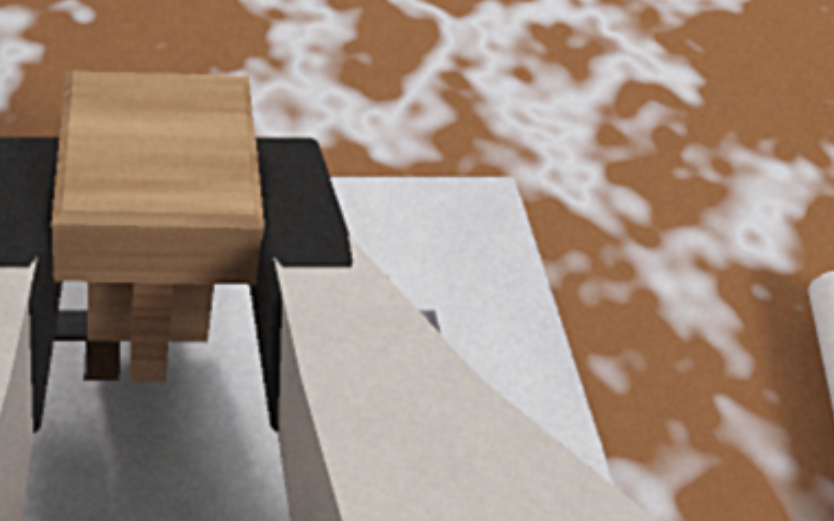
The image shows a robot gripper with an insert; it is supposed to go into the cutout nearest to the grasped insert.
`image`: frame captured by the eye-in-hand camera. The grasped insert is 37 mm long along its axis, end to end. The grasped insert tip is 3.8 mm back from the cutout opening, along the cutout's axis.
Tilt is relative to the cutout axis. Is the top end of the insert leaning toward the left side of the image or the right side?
Right side
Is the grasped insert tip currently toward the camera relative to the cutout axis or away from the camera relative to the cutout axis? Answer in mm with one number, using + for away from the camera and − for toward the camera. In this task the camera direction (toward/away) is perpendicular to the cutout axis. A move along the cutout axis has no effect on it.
-3.0
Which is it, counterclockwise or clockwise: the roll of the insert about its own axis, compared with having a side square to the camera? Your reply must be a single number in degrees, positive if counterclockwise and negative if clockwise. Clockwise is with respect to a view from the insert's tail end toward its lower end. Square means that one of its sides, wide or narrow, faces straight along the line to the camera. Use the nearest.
3
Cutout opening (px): [103, 325]
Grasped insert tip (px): [147, 328]
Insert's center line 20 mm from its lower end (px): [153, 235]
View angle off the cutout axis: 31°
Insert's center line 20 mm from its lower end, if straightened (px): [147, 237]
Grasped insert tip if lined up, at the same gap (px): [102, 310]
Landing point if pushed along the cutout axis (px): [148, 344]
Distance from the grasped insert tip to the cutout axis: 6.6 mm
